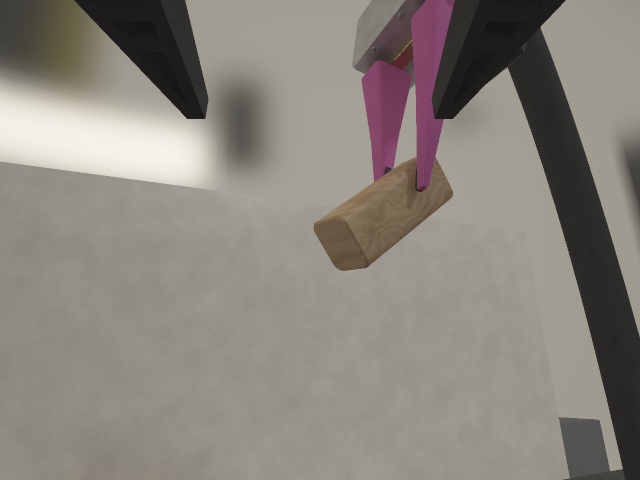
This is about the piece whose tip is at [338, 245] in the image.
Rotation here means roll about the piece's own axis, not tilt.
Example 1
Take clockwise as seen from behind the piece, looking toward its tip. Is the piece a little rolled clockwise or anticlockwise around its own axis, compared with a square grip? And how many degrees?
anticlockwise, 11°
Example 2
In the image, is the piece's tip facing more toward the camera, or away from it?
toward
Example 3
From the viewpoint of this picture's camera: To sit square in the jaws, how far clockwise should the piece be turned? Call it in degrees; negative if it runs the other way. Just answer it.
-11
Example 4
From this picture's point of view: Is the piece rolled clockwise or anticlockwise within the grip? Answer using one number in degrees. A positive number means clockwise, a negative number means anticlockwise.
11
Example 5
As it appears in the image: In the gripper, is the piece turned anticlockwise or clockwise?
clockwise
